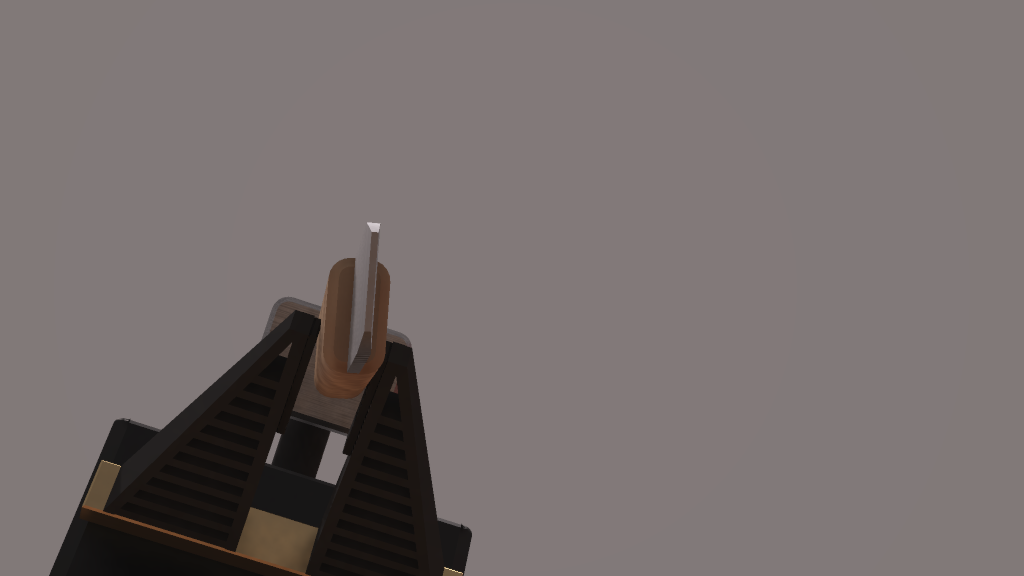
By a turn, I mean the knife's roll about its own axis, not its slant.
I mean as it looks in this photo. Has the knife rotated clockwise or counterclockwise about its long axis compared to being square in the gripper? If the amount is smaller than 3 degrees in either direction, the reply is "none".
Counterclockwise
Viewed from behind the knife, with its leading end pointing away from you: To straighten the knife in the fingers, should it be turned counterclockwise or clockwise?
Counterclockwise
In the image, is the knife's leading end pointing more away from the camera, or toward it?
Toward
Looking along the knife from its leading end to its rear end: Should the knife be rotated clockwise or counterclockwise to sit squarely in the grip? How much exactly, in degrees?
Clockwise, 14 degrees
